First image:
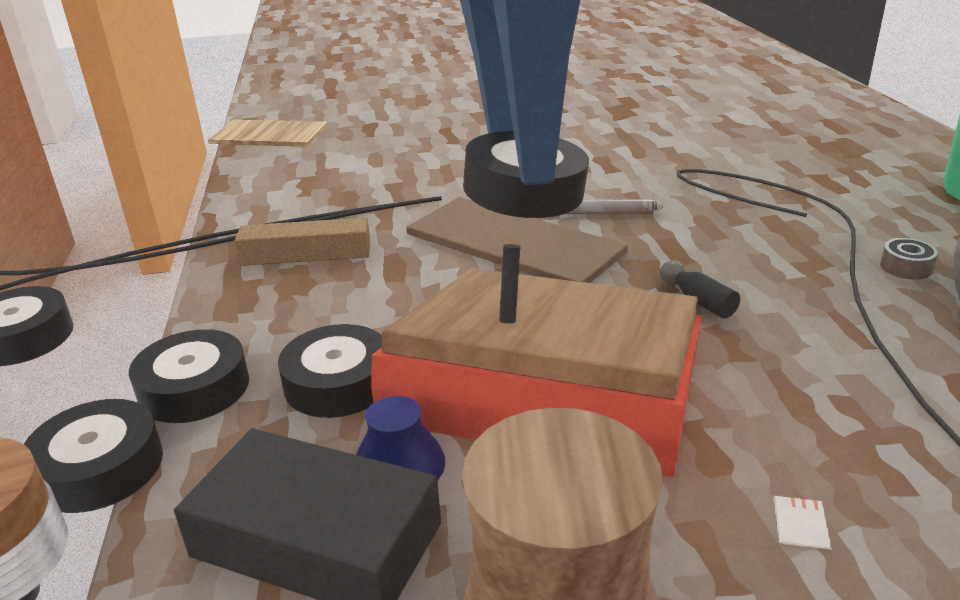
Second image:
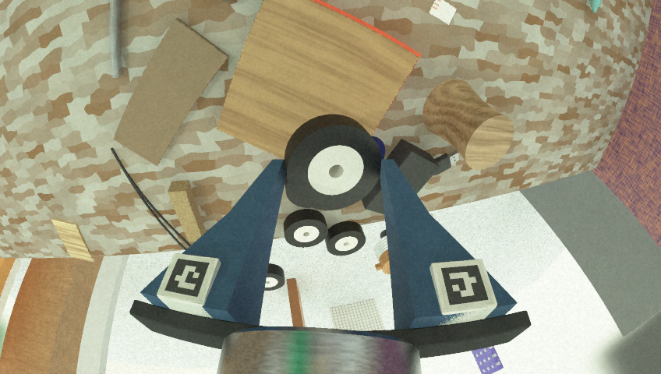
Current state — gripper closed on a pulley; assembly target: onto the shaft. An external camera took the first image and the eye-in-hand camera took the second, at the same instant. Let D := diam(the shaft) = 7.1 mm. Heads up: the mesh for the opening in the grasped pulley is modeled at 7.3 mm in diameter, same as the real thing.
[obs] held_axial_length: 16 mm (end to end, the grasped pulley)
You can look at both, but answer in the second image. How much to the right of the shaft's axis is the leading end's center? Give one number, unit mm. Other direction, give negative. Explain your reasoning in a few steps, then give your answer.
Leading end at (329, 156), shaft at (324, 142)
Gap along the axis ≈ 22.9 mm
Pushed straight on, it lands at (331, 138)
Its miss has a component of 6.3 px to the right
Scale that way ≈ 1.64 px/mm
Offset = 6.3 / 1.64 = 3.8 mm
=> 3.8
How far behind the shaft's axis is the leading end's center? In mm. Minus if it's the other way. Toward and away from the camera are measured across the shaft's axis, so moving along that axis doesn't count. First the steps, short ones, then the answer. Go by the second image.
The second image: leading end at (329, 156), shaft at (324, 142)
The first image: leading end at (523, 191), shaft at (511, 246)
Let g be the gap along the axis, d the offset away from the second image's camera, and s the offset to the right in the second image
s ≈ 3.8 mm
In the second image it looks 6.9 mm out along the axis: 0.42 g + 0.91 d - 0.02 s = 6.9
In the first image it looks 21.6 mm out along the axis: 0.98 g - 0.01 d - 0.22 s = 21.6
Solving: g = 22.9 mm, d = -2.9 mm
=> -2.9
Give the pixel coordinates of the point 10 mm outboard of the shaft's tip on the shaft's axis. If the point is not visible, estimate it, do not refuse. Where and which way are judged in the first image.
(513, 221)
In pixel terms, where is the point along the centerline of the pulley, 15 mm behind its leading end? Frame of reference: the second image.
(335, 170)
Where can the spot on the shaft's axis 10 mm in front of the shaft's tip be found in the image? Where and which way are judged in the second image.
(323, 149)
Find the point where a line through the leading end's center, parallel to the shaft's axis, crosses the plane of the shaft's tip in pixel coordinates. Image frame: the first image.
(519, 248)
